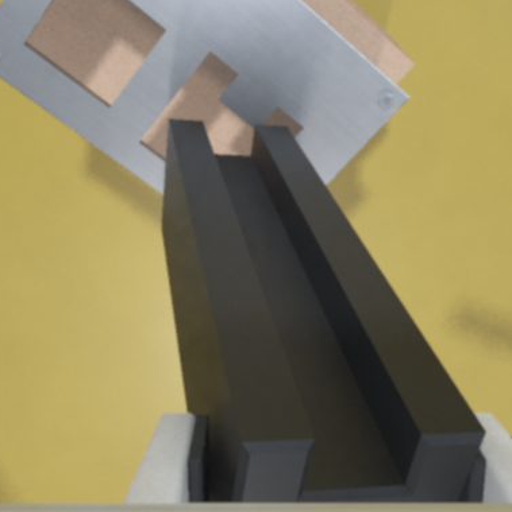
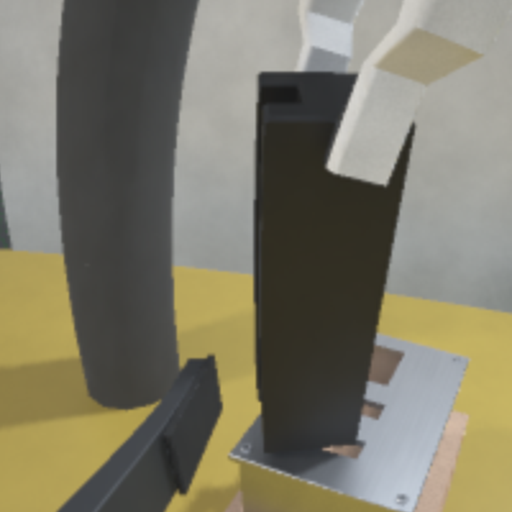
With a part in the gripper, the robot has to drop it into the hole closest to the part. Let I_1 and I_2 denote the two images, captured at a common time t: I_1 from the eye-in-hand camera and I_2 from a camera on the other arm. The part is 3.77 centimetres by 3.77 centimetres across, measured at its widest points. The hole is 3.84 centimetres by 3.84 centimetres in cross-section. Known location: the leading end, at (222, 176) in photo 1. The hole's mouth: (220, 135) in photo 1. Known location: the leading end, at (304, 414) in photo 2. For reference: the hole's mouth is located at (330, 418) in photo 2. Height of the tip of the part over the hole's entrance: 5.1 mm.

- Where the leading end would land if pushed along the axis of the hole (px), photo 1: (223, 170)
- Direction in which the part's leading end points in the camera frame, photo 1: [-0.19, -0.50, 0.85]
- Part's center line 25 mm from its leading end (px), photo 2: (306, 374)

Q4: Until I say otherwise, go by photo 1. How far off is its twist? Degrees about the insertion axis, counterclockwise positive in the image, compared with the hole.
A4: +32.1

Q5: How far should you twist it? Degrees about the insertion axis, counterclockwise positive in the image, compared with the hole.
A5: -32.1

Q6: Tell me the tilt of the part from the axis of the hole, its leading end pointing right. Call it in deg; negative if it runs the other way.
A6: -11.2

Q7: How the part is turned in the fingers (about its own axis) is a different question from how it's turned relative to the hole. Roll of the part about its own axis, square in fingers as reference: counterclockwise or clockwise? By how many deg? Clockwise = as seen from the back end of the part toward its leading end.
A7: 7.6 degrees clockwise

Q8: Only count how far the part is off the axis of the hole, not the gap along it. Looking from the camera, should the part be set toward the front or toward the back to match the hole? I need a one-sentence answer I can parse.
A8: It should be set toward the front.
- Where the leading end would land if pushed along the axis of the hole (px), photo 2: (303, 423)
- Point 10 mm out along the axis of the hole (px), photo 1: (219, 145)

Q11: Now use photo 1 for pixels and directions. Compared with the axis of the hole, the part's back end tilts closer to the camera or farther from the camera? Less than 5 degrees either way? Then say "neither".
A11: neither

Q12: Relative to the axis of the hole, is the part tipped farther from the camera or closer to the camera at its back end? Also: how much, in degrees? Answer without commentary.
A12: 0.3 degrees farther
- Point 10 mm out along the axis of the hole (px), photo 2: (331, 400)
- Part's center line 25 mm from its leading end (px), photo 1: (234, 210)

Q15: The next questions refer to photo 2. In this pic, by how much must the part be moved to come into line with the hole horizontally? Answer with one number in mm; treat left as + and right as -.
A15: -11.6 mm

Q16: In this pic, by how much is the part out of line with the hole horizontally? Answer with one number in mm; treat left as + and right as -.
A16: +11.6 mm

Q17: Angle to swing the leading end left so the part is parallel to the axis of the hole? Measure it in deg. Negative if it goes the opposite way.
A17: -1.4
